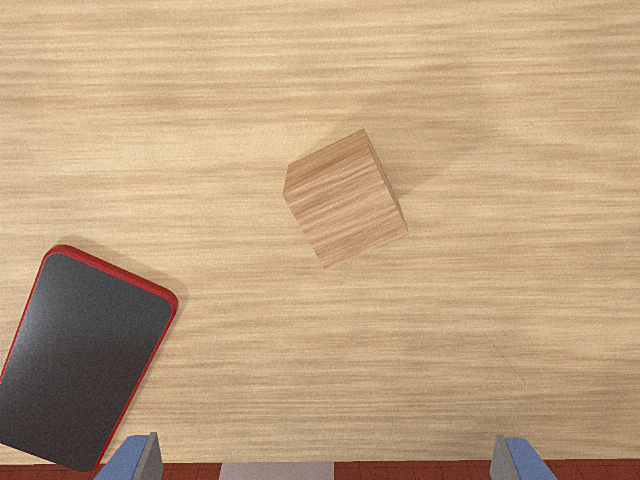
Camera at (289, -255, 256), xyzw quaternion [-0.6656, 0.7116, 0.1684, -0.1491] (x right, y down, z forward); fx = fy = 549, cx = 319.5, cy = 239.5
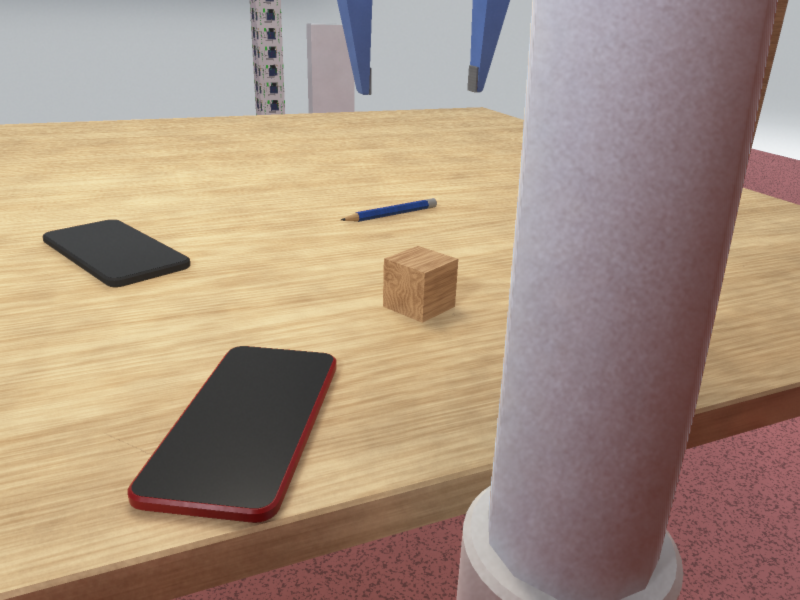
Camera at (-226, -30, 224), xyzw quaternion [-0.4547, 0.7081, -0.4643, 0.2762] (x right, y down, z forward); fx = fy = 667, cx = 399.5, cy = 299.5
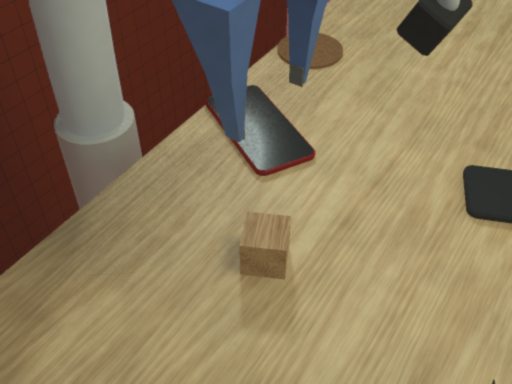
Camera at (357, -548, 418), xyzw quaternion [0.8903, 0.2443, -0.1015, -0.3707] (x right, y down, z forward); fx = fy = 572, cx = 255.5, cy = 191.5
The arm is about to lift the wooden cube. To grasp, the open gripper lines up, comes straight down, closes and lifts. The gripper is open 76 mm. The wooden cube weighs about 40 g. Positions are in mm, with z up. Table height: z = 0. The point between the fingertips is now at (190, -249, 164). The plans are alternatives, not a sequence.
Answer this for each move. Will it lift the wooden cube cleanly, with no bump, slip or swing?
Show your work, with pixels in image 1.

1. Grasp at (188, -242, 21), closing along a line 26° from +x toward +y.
Open fingertips: (268, 145) and (352, 275)
Their height above the table: 21 mm
Way in: clear.
The fingers overlap it by 19 mm from their tips.
Width at the pads: 40 mm
Once gripped, the pads press on it head-on.
Weight: about 40 g
Center of mass: (345, 197), 18 mm horizontally from the middle of where it's gripped
The pads can hold that.
Answer: Yes

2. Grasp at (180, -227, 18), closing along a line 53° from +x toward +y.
Open fingertips: (211, 188) and (348, 267)
Their height above the table: 18 mm
Way in: clear.
The fingers overlap it by 23 mm from their tips.
They meet a corner or a slope.
That's too steep for friction to hold.
Answer: No

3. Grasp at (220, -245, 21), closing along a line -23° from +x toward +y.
Open fingertips: (288, 221) and (342, 62)
Their height above the table: 21 mm
Way in: clear.
The fingers overlap it by 20 mm from their tips.
They meet a corner or a slope.
That's too steep for friction to hold.
Answer: No
